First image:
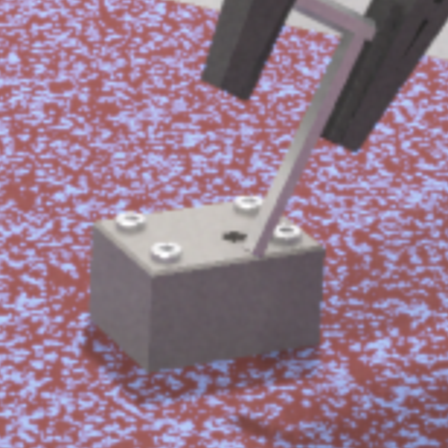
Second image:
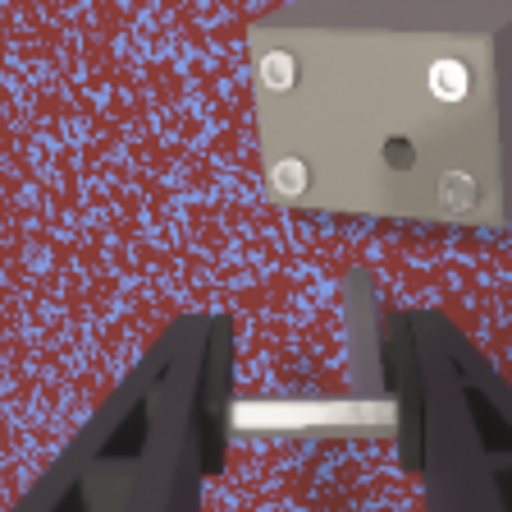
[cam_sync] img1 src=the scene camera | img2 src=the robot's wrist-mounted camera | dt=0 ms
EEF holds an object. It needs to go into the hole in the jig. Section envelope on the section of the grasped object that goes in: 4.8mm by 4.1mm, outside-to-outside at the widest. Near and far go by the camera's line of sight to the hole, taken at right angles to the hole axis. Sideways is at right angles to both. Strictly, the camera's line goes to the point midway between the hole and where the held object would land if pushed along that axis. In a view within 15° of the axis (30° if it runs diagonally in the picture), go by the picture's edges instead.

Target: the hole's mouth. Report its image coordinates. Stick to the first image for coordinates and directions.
(234, 236)
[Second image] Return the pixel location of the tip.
(358, 282)
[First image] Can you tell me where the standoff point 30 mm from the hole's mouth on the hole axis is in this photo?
(242, 86)
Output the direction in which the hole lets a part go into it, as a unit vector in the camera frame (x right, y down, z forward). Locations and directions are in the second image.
[0.46, -0.34, 0.82]
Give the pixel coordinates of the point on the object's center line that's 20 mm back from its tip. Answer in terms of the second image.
(364, 333)
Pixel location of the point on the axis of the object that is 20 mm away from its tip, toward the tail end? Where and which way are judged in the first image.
(299, 153)
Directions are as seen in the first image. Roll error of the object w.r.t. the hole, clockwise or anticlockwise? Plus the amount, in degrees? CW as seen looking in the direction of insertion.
Hard to tell from this view: somewhere between 12 degrees clockwise and 23 degrees anticlockwise. I'd look again from closer, or from another side.
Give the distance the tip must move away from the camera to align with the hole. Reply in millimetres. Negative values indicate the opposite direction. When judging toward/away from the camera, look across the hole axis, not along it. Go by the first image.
+17.9
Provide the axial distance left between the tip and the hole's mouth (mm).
4.5
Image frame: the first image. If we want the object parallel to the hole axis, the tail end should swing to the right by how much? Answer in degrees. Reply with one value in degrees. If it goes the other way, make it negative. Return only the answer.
-22
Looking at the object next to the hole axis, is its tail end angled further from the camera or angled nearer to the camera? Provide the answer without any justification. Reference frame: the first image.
Further
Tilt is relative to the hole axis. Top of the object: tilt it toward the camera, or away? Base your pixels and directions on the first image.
Toward
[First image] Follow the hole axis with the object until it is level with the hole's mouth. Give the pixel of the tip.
(250, 276)
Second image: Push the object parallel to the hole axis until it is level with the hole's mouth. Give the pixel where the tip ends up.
(372, 268)
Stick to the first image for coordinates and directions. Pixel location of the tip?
(251, 253)
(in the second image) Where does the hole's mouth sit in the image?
(399, 153)
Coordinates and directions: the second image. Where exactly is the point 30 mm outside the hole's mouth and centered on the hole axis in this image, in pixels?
(290, 241)
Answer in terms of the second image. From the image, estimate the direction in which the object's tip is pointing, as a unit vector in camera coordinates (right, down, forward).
[-0.02, -0.23, 0.97]
